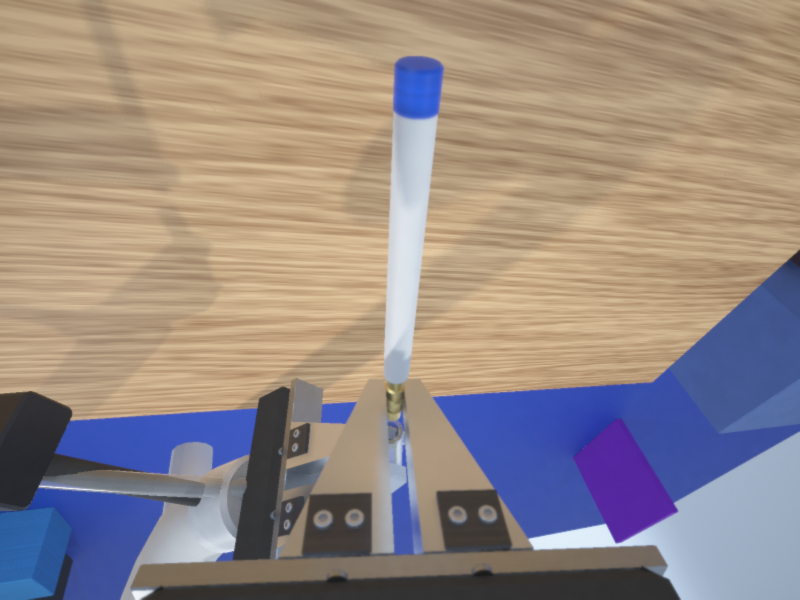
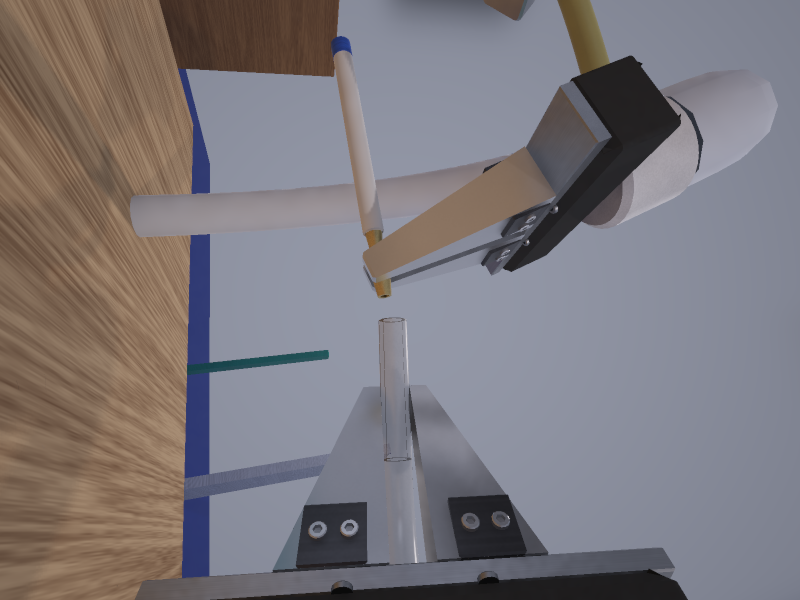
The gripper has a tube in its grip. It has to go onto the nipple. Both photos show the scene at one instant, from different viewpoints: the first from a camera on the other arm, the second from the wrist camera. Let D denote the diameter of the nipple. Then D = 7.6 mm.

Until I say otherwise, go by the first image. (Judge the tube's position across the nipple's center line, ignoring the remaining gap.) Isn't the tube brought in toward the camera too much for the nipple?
Yes
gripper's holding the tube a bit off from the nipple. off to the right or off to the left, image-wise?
to the left
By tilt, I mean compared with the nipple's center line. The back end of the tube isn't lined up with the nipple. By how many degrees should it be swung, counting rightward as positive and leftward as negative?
-2°
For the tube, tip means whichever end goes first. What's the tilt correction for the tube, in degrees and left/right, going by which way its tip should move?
2° right
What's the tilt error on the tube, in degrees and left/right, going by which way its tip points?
2° left
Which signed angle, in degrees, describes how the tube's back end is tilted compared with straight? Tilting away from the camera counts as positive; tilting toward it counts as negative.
+8°
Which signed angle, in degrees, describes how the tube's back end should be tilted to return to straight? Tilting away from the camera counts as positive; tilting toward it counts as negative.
-8°
